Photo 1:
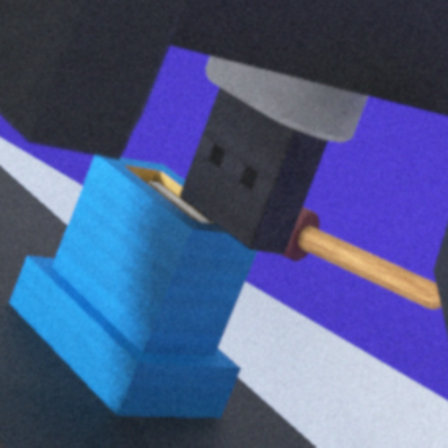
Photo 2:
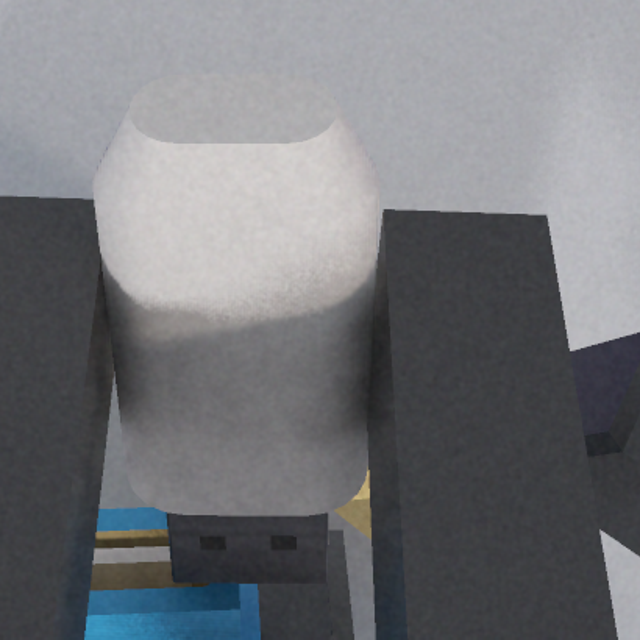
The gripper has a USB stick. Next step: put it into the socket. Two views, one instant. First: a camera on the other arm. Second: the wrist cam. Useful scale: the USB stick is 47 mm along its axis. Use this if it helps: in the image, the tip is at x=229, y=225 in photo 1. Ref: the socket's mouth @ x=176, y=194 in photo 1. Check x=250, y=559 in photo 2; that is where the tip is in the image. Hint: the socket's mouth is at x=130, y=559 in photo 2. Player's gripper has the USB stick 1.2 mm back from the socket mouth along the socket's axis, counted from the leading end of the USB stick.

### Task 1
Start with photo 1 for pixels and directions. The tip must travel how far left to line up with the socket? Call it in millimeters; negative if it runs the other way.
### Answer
+6
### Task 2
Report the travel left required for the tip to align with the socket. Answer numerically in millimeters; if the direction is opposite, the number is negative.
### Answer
+6
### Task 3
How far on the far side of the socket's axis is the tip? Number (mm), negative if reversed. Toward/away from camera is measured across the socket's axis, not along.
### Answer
-7
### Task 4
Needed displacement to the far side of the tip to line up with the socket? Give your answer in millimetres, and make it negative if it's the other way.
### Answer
+7
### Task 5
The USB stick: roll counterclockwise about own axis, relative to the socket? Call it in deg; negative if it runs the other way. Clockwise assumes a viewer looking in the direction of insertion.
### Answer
-4
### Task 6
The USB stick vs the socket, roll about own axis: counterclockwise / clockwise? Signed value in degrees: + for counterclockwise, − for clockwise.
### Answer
-4
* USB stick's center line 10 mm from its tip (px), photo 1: x=266, y=127
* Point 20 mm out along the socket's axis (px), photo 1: x=249, y=10
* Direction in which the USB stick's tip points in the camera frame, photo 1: [-0.33, 0.94, 0.12]
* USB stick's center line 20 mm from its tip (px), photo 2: x=244, y=398
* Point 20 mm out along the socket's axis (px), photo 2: x=119, y=400
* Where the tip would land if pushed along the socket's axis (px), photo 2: x=250, y=568
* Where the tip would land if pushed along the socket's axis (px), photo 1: x=225, y=237
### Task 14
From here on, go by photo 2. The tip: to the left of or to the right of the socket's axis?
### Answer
Right
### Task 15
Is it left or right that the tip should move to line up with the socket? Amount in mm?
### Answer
9 mm left
